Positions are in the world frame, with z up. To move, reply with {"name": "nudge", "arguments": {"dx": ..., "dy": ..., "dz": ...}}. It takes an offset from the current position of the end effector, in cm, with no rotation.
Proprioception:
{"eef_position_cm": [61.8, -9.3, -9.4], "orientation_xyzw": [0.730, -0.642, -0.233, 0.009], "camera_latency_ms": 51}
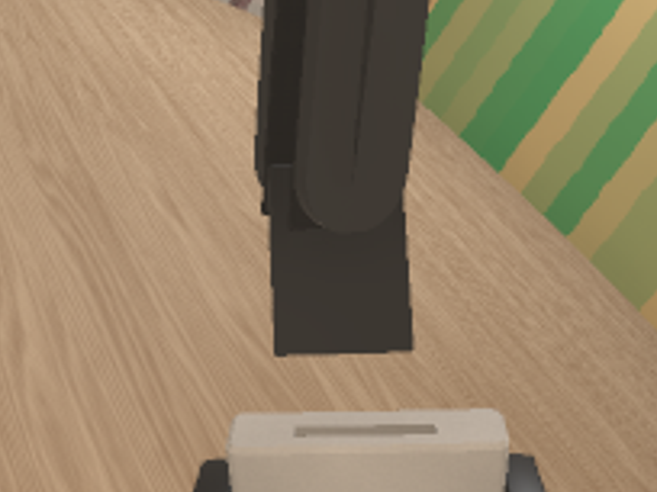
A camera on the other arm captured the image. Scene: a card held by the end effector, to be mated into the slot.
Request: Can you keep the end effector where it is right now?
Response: {"name": "nudge", "arguments": {"dx": 0.0, "dy": 0.0, "dz": 0.0}}
